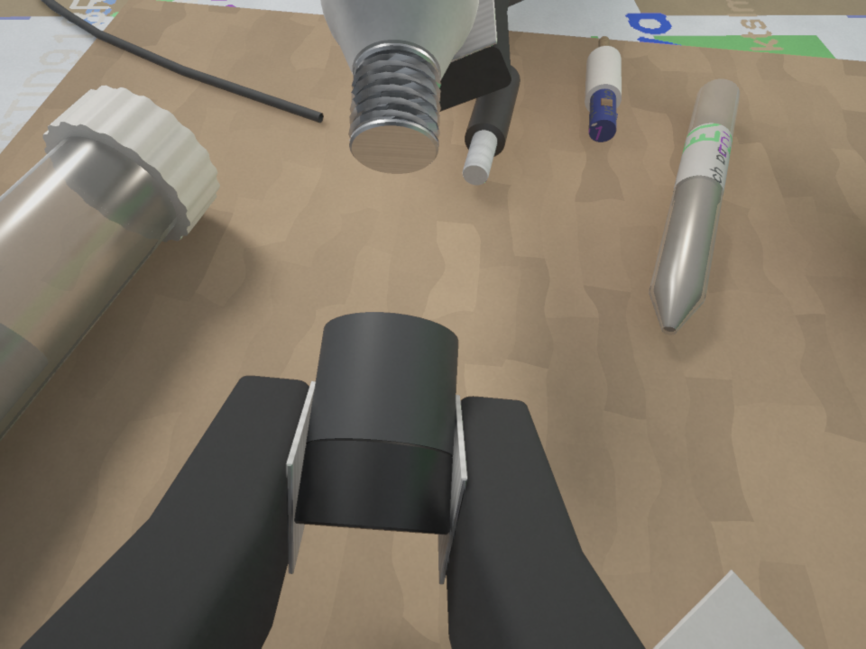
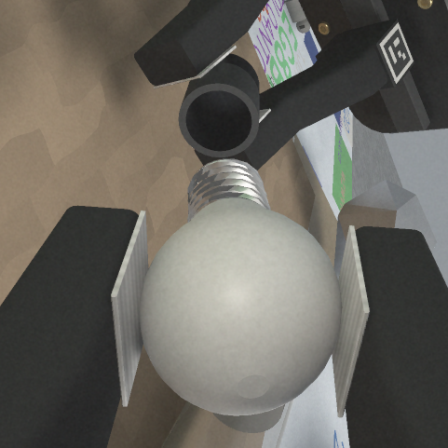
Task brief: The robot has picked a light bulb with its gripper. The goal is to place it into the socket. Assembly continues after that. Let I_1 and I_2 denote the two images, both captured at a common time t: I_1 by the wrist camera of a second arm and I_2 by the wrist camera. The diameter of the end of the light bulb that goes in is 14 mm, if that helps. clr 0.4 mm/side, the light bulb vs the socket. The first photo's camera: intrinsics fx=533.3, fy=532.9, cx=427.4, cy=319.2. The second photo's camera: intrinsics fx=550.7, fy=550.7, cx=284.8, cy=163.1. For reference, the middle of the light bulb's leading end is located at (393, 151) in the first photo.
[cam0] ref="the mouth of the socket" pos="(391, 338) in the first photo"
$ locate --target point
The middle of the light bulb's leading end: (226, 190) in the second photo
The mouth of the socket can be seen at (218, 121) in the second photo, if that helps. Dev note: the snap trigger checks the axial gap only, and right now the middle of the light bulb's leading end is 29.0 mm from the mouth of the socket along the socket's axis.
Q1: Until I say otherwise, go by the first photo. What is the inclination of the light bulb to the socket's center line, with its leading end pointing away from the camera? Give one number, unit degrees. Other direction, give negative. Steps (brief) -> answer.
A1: Leading end at (393, 151)
20 mm back along its center line: (398, 42)
If it were straight, that would be at (405, 54)
The difference has a component of 11.1 px toward the camera
At about 5.15 px/mm, that's 11.1 / 5.15 = 2.2 mm
Its tail end leans asin(2.2 / 20) = 6° that way, so its leading end points away from the camera
Answer: 6
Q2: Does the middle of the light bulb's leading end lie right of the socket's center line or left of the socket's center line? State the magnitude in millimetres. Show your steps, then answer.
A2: Leading end at (393, 151), socket at (391, 338)
Gap along the axis ≈ 29.0 mm
Pushed straight in, it lands at (373, 330)
Its miss has a component of 19.0 px left
Scale that way ≈ 7.57 px/mm
Offset = 19.0 / 7.57 = 2.5 mm
Answer: 2.5 mm left
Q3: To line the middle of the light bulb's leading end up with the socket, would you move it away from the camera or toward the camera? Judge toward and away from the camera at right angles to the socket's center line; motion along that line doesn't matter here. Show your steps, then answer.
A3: The first photo: leading end at (393, 151), socket at (391, 338)
The second photo: leading end at (226, 190), socket at (218, 121)
Let g be the gap along the axis, d the offset away from the first photo's camera, and s the offset to the right in the first photo
s ≈ -2.5 mm
In the first photo it looks 28.1 mm out along the axis: 0.94 g - 0.34 d - 0.01 s = 28.1
In the second photo it looks 3.4 mm across the axis (right is positive): -0.77 d - 0.64 s = 3.4
Solving: g = 29.0 mm, d = -2.3 mm
Answer: Away
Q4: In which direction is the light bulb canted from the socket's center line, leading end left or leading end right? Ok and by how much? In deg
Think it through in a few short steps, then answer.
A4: Leading end at (393, 151)
20 mm back along its center line: (398, 42)
If it were straight, that would be at (405, 54)
The difference has a component of 8.2 px left
At about 6.18 px/mm, that's 8.2 / 6.18 = 1.3 mm
Its tail end leans asin(1.3 / 20) = 4° that way, so its leading end points right
Answer: 4° right
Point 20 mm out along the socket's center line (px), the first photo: (404, 212)
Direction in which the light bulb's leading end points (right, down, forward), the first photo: [-0.02, 0.96, -0.27]
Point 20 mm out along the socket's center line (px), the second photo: (211, 162)
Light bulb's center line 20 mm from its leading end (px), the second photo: (235, 258)
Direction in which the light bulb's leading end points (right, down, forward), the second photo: [-0.16, -0.46, 0.87]
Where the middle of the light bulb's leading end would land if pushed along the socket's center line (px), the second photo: (233, 126)
